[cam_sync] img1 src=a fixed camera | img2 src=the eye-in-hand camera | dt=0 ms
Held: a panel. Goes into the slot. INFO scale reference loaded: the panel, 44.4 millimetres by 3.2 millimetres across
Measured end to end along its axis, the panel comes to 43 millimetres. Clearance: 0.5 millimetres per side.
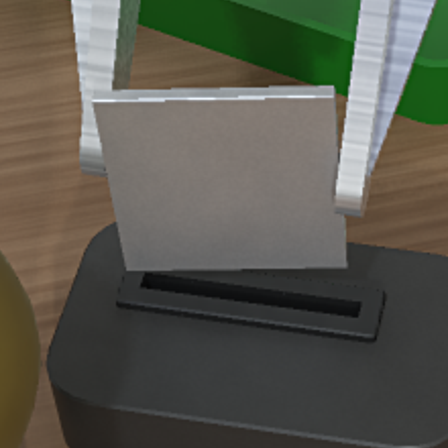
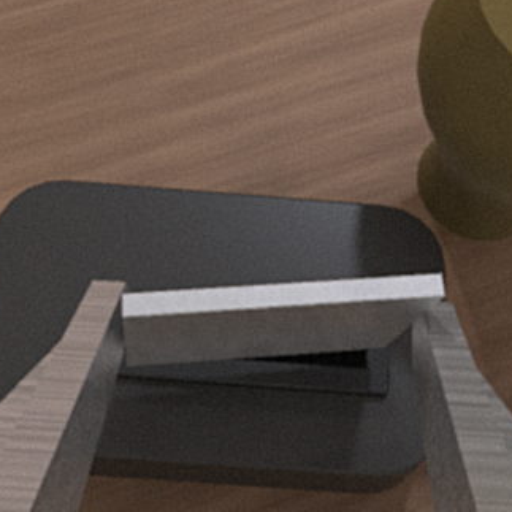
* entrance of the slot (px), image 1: (250, 294)
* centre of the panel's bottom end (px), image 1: (237, 264)
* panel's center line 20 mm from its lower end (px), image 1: (226, 188)
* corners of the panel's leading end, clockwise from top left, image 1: (128, 260), (347, 257), (347, 268), (126, 271)
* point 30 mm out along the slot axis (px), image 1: (240, 192)
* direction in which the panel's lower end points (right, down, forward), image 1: [0.05, 0.66, 0.75]
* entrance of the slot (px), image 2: (240, 348)
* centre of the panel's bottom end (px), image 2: (256, 347)
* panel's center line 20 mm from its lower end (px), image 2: (268, 326)
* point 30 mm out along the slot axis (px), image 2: (246, 297)
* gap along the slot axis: 7.0 mm
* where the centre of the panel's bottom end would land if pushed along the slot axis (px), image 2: (254, 358)
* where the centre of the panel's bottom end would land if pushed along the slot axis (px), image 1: (239, 287)

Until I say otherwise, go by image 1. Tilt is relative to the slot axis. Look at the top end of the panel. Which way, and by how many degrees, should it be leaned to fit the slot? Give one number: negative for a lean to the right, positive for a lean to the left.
-2°

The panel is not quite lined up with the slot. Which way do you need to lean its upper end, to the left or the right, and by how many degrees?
To the right, 2°

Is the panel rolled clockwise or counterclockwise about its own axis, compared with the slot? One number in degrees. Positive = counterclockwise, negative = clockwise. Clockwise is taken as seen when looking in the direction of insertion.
9

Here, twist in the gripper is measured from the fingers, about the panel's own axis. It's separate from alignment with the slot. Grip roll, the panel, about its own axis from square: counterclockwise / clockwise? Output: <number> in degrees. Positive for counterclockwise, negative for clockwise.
9

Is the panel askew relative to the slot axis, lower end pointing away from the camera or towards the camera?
towards

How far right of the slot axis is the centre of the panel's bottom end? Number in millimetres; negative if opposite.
-2.1

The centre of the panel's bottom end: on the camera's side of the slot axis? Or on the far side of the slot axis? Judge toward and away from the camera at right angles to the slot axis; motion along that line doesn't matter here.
far side

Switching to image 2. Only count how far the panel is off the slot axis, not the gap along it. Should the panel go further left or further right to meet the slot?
left

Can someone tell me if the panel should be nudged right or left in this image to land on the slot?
It should be nudged left.
